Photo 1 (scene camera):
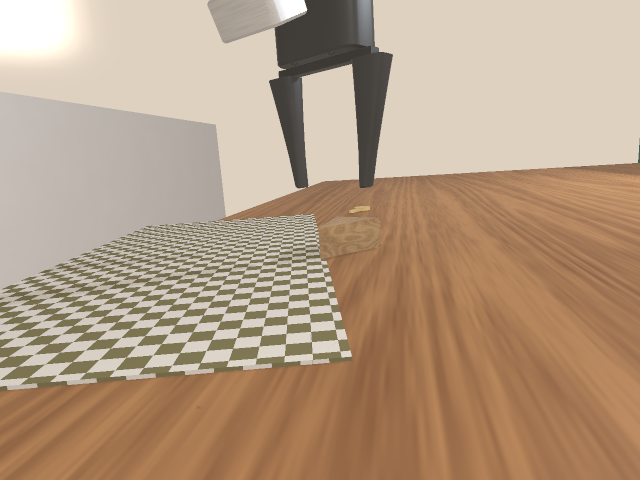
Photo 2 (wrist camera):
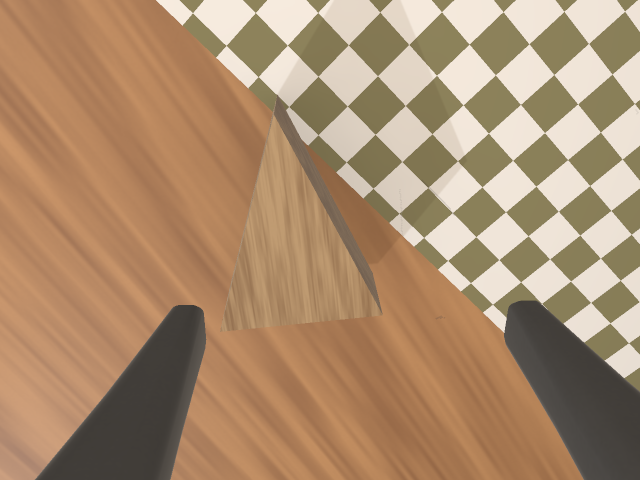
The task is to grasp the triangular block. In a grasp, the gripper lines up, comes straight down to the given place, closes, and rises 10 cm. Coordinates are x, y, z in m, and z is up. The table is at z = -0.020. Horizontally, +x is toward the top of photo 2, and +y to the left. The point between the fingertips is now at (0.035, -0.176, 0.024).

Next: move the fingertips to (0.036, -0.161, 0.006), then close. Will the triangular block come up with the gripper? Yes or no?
No
